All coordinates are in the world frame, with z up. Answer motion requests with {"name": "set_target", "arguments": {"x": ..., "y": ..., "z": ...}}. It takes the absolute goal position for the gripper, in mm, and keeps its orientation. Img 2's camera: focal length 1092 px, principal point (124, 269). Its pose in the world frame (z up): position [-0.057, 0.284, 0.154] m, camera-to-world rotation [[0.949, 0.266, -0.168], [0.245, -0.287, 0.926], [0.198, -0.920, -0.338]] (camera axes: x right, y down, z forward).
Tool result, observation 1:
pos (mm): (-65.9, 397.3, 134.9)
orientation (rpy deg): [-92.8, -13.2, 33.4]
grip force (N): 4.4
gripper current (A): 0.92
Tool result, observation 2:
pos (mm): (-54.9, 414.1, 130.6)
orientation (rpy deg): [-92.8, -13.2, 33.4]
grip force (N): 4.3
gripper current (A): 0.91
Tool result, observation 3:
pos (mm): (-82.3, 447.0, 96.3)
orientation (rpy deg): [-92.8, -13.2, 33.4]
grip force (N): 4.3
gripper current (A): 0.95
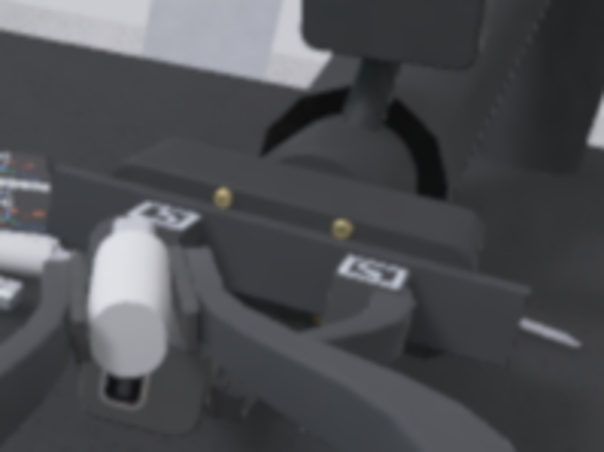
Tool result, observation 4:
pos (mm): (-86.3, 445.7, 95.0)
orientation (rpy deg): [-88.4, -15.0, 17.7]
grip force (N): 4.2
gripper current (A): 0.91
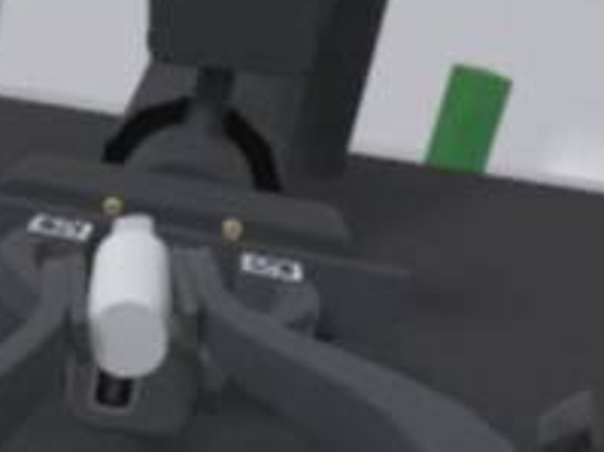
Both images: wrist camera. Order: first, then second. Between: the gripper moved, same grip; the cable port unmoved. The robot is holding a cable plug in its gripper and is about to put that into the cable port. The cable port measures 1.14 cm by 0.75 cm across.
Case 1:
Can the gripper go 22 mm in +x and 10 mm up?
{"name": "set_target", "arguments": {"x": -64.3, "y": 445.7, "z": 105.0}}

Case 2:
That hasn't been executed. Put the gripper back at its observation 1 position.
{"name": "set_target", "arguments": {"x": -65.9, "y": 397.3, "z": 134.9}}

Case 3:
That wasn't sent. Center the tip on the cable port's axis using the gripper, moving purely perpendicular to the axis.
{"name": "set_target", "arguments": {"x": -83.4, "y": 444.5, "z": 67.2}}
